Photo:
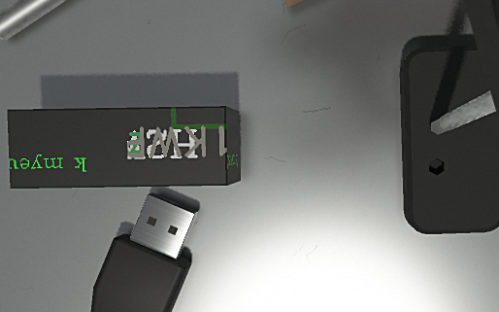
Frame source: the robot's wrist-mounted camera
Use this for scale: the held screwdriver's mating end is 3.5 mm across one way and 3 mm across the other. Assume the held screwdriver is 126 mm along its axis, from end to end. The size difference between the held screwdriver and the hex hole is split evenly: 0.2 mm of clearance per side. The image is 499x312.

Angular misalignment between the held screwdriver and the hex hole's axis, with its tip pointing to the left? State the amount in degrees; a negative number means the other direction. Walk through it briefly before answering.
Tip at [437, 127]
30 mm back along its center line: [472, 110]
If it were straight, that would be at [458, 122]
The difference has a component of 13.9 px to the right
At about 5.44 px/mm, that's 13.9 / 5.44 = 2.6 mm
Its rear end leans asin(2.6 / 30) = 5° that way, so its tip points to the left
So: 5
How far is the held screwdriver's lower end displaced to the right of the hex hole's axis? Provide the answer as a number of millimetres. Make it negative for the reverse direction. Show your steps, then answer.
Tip at [437, 127], hex hole at [436, 166]
Gap along the axis ≈ 3.5 mm
Pushed straight in, it lands at [435, 127]
Its miss has a component of 1.3 px to the left
Scale that way ≈ 4.44 px/mm
Offset = 1.3 / 4.44 = 0.3 mm
So: -0.3
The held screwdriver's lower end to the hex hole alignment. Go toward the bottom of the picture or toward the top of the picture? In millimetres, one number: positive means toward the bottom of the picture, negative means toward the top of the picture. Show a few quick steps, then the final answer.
Tip at [437, 127], hex hole at [436, 166]
Gap along the axis ≈ 3.5 mm
Pushed straight in, it lands at [435, 127]
Its miss has a component of 39.3 px toward the top of the picture
Scale that way ≈ 4.45 px/mm
Offset = 39.3 / 4.45 = 8.8 mm
So: 8.8
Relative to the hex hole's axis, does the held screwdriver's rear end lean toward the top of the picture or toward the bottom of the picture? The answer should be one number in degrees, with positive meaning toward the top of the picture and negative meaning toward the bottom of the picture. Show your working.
Tip at [437, 127]
30 mm back along its center line: [472, 110]
If it were straight, that would be at [458, 122]
The difference has a component of 12.3 px toward the top of the picture
At about 5.46 px/mm, that's 12.3 / 5.46 = 2.3 mm
Its rear end leans asin(2.3 / 30) = 4° that way, so its tip points toward the bottom of the picture
So: 4
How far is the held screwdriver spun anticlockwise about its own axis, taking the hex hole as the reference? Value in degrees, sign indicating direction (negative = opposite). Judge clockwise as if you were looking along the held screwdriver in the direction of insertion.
-2
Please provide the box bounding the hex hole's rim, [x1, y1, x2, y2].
[429, 158, 444, 174]
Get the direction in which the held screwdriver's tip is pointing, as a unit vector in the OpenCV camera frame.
[-0.08, 0.01, 1.00]
